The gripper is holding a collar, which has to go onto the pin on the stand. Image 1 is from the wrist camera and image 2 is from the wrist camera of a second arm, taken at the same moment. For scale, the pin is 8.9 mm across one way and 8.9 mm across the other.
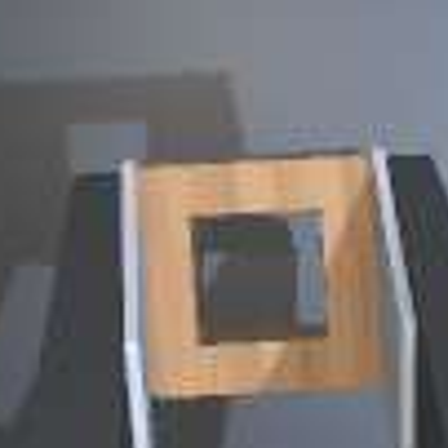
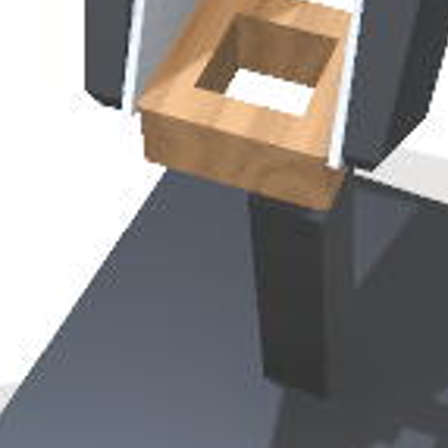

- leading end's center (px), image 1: [260, 264]
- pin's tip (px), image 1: [249, 300]
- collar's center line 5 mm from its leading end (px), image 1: [259, 272]
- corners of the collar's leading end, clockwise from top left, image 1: [141, 160], [365, 147], [376, 367], [156, 380]
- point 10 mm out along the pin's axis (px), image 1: [251, 315]
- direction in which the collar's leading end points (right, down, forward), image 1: [-0.07, -0.13, 0.99]
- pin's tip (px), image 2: [301, 181]
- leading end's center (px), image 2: [269, 118]
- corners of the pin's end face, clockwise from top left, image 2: [282, 141], [354, 165], [321, 223], [247, 197]
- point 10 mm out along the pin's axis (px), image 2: [298, 120]
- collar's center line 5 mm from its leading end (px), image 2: [268, 84]
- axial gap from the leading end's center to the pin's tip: 15.4 mm
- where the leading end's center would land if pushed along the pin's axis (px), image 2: [276, 213]
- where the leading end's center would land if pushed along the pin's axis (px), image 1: [257, 246]
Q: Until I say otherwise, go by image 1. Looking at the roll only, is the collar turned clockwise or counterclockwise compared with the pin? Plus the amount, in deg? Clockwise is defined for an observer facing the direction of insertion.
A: 5° counterclockwise
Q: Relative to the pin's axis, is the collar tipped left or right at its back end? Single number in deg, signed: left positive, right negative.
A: 1
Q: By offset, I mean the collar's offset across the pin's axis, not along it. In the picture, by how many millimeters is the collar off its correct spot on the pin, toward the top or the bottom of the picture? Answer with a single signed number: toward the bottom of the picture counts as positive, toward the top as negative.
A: -5.2 mm
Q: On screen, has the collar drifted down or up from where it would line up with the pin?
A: Up
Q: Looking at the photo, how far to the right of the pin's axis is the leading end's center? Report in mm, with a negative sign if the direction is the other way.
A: 0.8
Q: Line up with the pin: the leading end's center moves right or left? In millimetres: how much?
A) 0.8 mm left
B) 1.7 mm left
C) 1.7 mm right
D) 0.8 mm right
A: A
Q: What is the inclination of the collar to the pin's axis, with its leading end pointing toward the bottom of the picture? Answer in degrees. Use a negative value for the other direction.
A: -1
